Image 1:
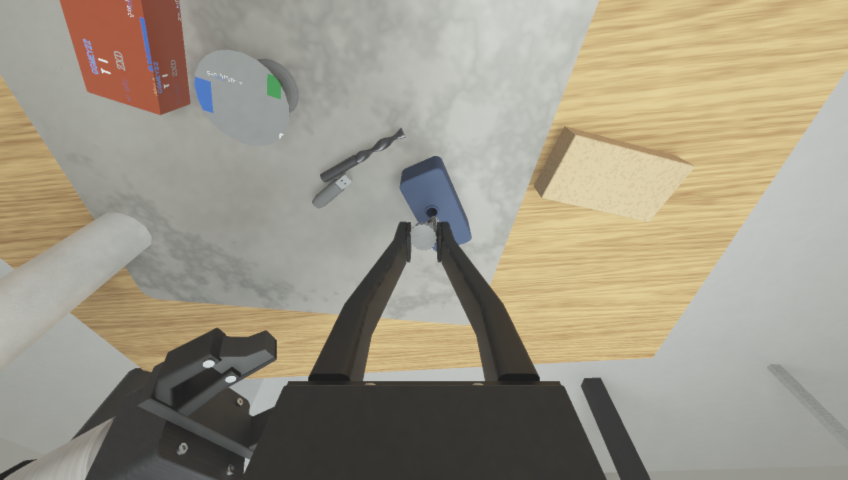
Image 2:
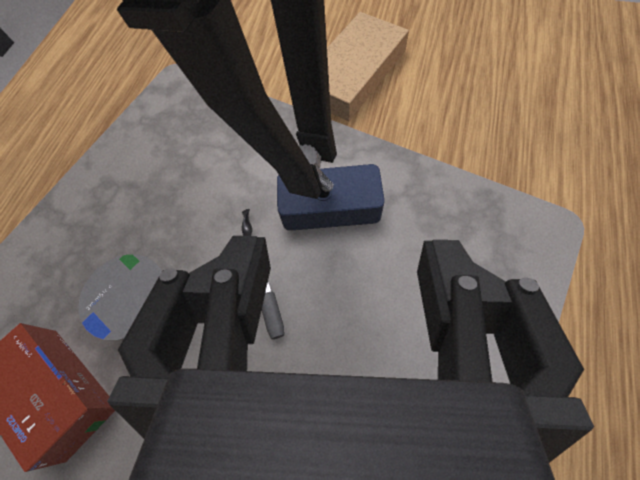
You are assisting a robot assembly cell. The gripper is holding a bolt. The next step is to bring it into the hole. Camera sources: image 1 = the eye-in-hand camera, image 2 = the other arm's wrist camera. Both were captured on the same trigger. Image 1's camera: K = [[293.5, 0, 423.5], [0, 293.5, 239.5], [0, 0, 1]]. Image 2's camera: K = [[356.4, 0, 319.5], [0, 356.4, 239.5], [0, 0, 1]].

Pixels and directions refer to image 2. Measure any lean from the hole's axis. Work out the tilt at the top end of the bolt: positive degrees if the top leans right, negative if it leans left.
-20°
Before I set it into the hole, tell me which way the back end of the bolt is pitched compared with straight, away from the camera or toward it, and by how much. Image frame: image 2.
Toward the camera by 5°
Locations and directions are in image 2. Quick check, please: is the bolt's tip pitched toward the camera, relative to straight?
No
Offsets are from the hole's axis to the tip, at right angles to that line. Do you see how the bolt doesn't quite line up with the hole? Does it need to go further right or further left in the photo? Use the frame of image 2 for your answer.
It needs to go further left.
